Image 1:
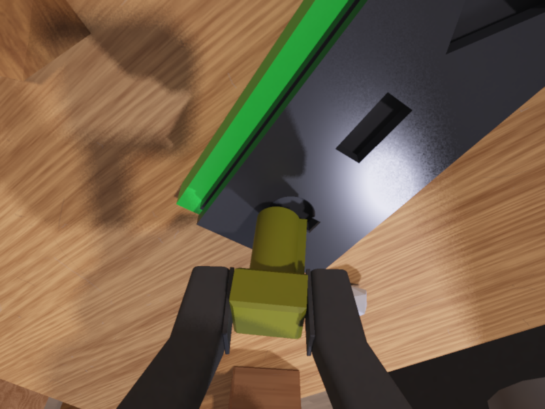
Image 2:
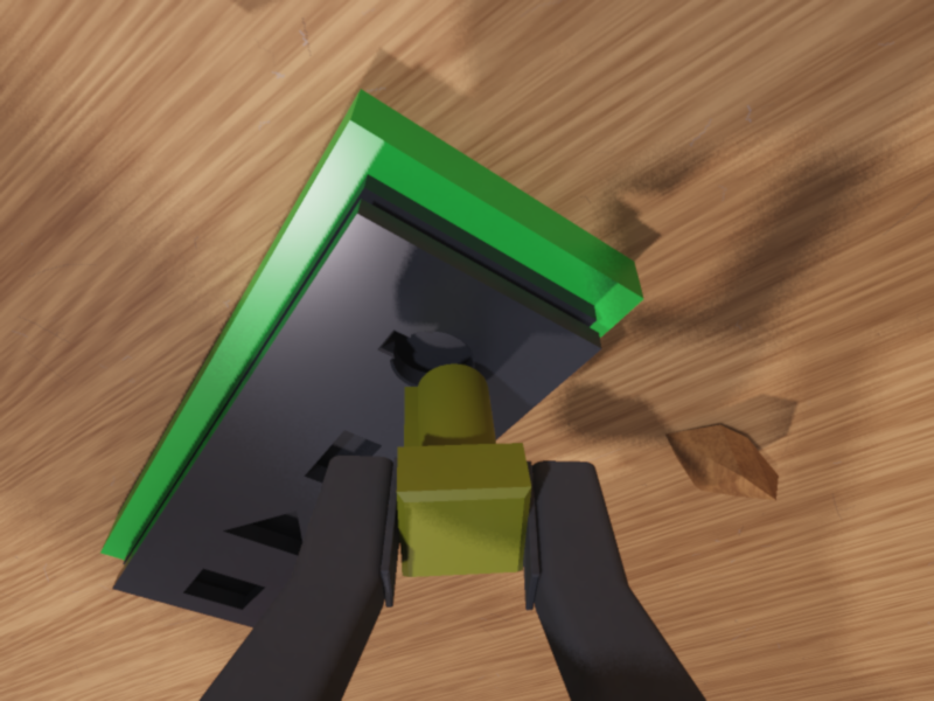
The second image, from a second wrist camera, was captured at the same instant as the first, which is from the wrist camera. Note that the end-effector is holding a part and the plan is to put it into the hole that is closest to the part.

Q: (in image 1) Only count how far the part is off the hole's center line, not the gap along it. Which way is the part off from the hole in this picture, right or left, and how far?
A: Left, 3.6 mm
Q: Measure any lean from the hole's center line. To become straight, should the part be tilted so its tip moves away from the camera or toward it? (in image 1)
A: It should be tilted so its tip moves away from the camera.
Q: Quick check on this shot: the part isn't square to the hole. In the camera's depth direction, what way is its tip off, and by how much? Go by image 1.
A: Toward the camera, 8°
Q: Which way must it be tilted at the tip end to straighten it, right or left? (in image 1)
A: left
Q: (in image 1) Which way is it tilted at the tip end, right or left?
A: right
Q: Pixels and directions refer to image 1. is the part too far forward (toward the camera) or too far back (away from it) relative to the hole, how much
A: too far forward, 2.7 mm
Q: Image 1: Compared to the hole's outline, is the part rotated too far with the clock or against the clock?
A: against
